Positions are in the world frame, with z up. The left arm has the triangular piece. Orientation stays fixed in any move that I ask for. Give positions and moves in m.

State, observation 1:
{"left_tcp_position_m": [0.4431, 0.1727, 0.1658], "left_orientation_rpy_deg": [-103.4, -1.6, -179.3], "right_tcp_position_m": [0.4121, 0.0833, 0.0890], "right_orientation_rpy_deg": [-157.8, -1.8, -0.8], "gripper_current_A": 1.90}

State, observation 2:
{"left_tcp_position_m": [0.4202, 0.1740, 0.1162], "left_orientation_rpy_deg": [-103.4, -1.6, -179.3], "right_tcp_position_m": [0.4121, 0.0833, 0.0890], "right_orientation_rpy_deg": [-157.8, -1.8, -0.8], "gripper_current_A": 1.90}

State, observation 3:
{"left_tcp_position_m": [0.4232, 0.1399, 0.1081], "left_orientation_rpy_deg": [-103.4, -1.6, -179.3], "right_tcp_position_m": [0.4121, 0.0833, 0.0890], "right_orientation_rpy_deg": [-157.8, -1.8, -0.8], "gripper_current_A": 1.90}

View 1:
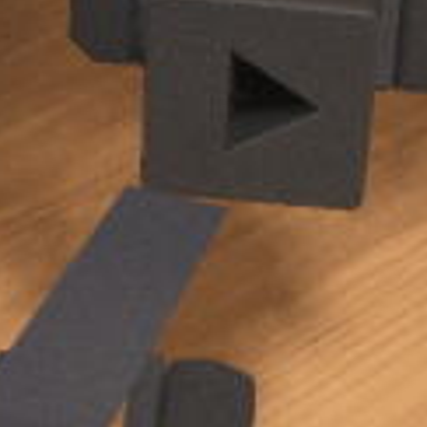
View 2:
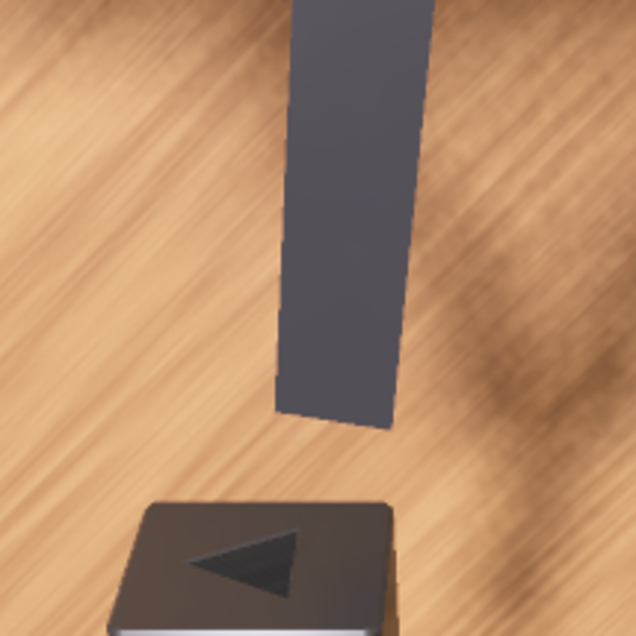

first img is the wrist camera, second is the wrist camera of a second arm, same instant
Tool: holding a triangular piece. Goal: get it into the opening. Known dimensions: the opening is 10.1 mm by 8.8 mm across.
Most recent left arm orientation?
[-103.4, -1.6, -179.3]

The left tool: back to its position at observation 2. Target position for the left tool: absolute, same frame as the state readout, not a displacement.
[0.4202, 0.1740, 0.1162]

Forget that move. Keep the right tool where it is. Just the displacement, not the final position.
[0.0000, 0.0000, 0.0000]
